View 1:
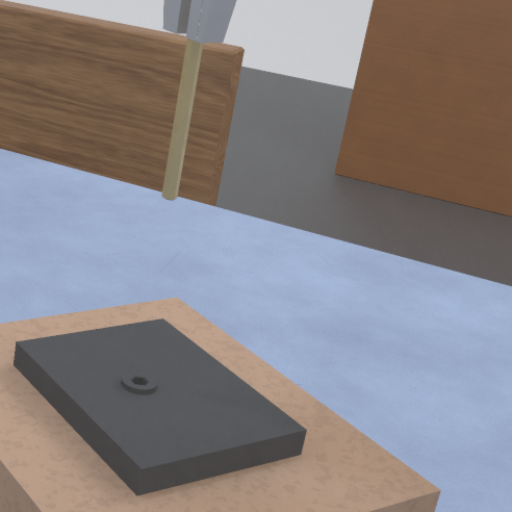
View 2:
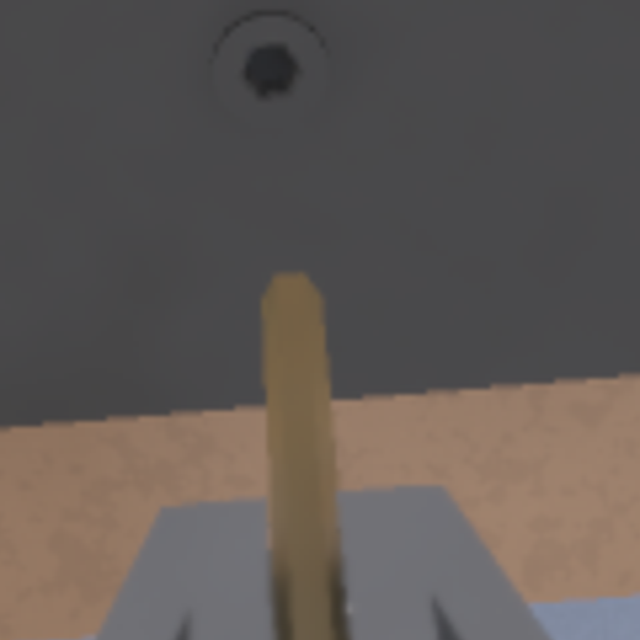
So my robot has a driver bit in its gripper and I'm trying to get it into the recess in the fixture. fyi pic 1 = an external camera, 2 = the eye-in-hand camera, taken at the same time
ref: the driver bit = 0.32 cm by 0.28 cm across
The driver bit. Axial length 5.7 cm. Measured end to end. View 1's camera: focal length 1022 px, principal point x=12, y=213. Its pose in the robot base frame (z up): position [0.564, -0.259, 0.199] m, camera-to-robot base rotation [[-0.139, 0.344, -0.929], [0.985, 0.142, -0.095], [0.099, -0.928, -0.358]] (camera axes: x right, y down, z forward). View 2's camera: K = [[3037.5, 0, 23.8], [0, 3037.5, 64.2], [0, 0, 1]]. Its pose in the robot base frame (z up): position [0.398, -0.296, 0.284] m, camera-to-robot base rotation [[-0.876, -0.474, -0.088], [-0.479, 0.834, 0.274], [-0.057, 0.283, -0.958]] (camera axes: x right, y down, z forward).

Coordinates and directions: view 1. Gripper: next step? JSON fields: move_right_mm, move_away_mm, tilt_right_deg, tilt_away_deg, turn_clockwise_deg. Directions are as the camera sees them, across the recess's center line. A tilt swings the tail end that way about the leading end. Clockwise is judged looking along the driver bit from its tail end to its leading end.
{"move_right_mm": 0.1, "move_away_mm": -0.2, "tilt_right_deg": 0, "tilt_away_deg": 0, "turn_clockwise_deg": 0}
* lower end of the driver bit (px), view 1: x=169, y=198
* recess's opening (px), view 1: x=139, y=380
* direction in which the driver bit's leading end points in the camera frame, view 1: [-0.10, 0.93, 0.36]
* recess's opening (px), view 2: x=270, y=71
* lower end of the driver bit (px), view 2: x=291, y=297
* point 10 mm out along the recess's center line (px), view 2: x=274, y=116
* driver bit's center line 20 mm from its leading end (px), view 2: x=301, y=446
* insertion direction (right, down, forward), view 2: [0.06, -0.28, 0.96]
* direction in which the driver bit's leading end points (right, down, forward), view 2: [0.06, -0.28, 0.96]
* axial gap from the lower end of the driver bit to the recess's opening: 42 mm
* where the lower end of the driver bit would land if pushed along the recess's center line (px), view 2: x=274, y=72
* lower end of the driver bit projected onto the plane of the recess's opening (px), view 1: x=139, y=379
